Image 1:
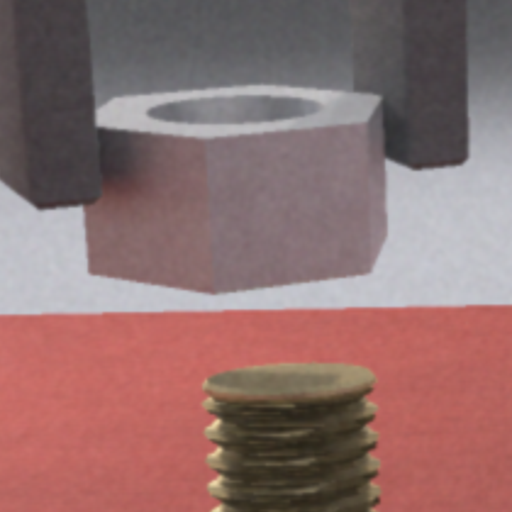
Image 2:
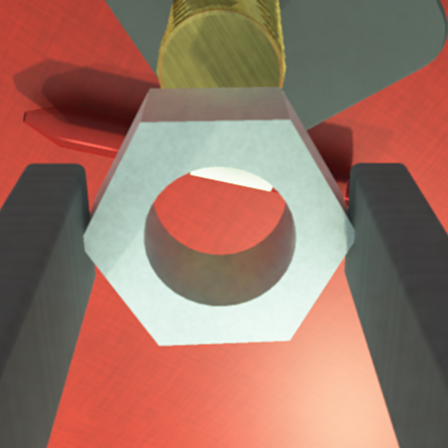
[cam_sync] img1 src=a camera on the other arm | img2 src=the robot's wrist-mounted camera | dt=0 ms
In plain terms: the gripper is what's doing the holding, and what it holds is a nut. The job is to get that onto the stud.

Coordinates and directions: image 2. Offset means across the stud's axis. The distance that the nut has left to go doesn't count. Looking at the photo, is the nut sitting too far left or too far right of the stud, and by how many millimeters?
Too far right, 1 mm

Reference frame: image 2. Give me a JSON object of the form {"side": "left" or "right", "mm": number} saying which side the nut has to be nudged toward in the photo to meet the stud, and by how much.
{"side": "left", "mm": 1}

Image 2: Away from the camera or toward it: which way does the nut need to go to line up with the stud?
toward

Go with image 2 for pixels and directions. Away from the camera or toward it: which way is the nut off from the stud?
away

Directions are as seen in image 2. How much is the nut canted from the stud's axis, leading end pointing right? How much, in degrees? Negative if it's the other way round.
-2

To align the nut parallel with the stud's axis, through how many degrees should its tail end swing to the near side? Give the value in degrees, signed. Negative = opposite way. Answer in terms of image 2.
-8

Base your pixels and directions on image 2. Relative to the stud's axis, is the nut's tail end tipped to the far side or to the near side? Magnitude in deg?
8° to the near side
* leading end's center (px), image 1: (243, 255)
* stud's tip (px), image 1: (288, 375)
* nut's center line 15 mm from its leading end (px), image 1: (237, 148)
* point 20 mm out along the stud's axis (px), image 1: (280, 225)
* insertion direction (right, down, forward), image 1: [0.04, 0.98, 0.20]
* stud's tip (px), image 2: (221, 74)
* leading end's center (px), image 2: (219, 193)
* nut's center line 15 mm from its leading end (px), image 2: (220, 226)
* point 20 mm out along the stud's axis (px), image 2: (217, 118)
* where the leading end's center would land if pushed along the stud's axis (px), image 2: (222, 157)
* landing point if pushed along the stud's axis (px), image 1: (249, 360)
